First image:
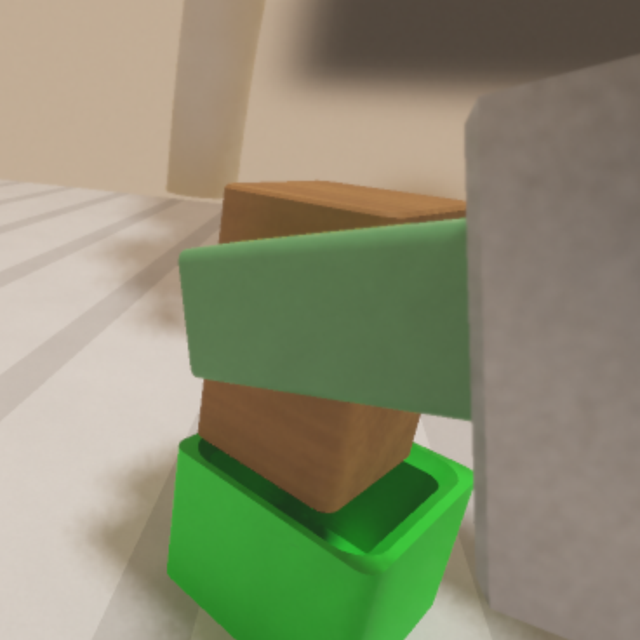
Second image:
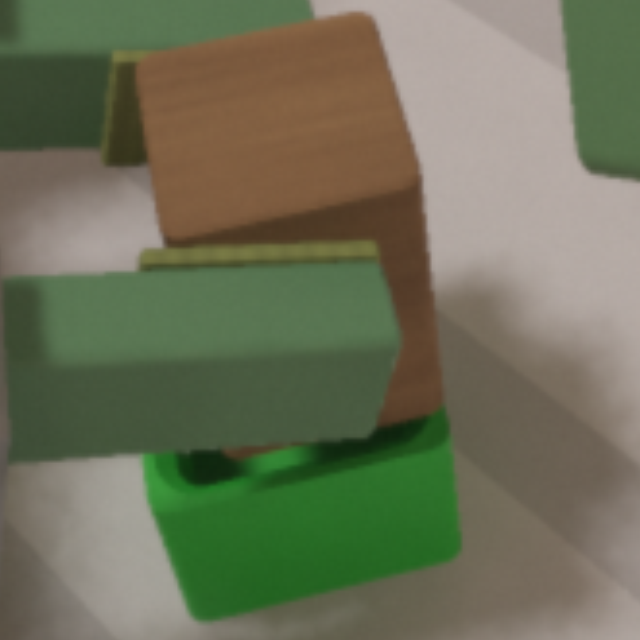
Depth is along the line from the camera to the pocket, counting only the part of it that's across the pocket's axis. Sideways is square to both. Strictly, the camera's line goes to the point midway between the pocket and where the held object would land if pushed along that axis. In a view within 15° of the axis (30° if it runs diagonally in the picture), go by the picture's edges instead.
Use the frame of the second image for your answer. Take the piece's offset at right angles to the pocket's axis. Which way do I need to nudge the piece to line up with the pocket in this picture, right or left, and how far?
Left, 4.2 mm

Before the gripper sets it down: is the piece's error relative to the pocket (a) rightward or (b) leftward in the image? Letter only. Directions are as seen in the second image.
a

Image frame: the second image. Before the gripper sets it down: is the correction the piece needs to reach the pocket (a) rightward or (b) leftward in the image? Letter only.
b
